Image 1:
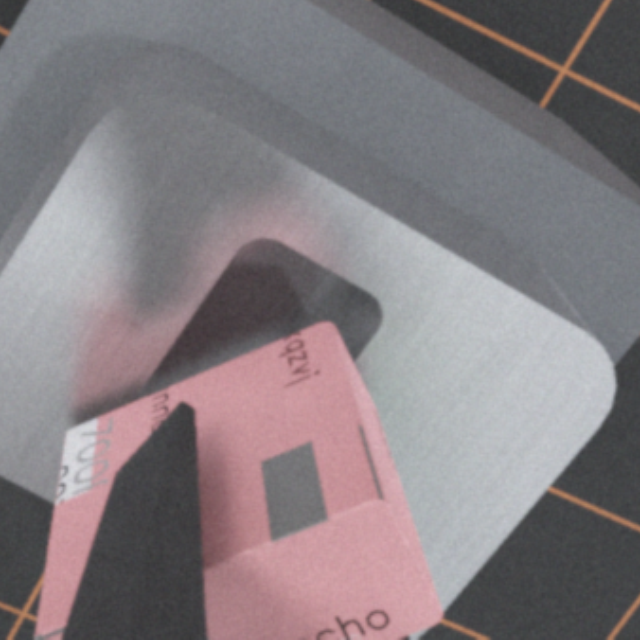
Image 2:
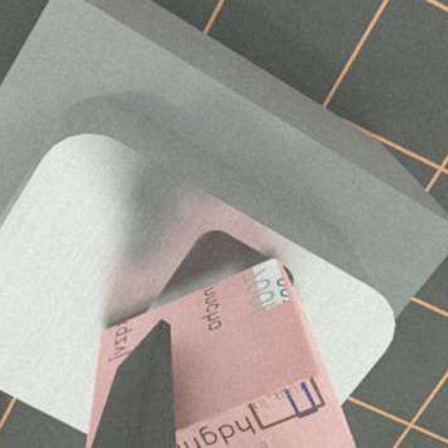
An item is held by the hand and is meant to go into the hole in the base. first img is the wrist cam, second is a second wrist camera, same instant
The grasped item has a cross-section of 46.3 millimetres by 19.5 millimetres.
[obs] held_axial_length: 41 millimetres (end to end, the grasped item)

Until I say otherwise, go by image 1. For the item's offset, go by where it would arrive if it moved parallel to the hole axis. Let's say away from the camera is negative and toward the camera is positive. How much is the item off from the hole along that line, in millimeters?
-3 mm
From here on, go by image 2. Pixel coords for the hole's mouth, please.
(194, 334)
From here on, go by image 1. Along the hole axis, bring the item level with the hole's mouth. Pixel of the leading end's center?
(220, 414)
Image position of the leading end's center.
(221, 424)
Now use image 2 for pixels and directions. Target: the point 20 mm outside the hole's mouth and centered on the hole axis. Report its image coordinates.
(199, 390)
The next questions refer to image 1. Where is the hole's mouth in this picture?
(232, 396)
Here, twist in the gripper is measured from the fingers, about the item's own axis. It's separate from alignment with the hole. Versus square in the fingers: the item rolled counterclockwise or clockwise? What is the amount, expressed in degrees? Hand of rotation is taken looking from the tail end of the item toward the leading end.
Clockwise, 26 degrees
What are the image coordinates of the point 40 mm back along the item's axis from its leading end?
(236, 623)
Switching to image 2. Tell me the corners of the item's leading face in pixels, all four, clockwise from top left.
(97, 333), (277, 255), (310, 323), (134, 395)
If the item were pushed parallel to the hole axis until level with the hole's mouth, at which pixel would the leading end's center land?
(202, 321)
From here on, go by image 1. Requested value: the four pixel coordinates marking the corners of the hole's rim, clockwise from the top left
(254, 226), (395, 307), (213, 549), (78, 479)
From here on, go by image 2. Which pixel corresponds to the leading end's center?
(203, 328)
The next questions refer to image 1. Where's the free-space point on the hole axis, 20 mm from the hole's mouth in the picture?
(241, 477)
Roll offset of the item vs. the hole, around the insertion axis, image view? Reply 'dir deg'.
cw 32
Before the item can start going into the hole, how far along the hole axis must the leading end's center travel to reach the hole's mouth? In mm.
3 mm
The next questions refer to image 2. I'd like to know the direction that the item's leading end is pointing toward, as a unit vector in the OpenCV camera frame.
[0.01, -0.27, 0.96]
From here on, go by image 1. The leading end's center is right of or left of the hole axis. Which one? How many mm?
Left, 2 mm
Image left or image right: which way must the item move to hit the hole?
Image right
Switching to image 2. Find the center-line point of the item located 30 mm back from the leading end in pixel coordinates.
(214, 419)
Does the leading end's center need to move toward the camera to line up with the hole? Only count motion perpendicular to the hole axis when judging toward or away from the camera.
No
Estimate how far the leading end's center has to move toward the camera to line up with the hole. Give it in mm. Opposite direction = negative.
-3
